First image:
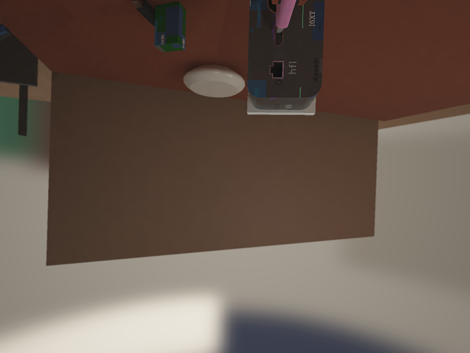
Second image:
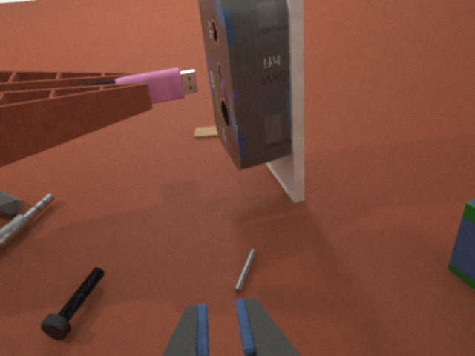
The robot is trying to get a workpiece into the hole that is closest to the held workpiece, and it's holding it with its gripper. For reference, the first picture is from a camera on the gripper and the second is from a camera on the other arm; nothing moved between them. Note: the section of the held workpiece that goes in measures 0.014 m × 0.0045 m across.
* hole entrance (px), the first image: (279, 35)
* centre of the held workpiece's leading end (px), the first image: (280, 23)
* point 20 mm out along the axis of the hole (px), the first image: (280, 19)
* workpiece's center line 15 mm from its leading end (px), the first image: (283, 9)
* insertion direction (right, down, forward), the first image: [0.10, 0.00, 0.99]
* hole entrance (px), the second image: (220, 75)
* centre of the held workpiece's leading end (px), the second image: (196, 80)
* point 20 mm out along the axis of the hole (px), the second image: (189, 82)
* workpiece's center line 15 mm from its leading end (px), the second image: (172, 84)
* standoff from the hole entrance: 15.7 mm
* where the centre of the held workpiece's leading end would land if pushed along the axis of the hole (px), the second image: (220, 75)
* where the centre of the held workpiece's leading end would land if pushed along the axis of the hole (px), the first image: (279, 35)
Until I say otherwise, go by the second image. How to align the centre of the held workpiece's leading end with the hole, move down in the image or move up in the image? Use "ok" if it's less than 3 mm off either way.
ok
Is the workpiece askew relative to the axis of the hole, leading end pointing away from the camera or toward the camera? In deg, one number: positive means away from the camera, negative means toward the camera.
-6
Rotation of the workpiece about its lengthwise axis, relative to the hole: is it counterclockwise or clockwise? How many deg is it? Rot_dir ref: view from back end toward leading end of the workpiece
0°
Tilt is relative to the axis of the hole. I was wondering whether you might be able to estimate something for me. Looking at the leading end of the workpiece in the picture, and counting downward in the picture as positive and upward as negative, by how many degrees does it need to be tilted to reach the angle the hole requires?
-3°
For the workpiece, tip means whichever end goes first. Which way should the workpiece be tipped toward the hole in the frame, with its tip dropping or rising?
rising
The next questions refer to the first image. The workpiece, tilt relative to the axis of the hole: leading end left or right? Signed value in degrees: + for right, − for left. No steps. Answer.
-6
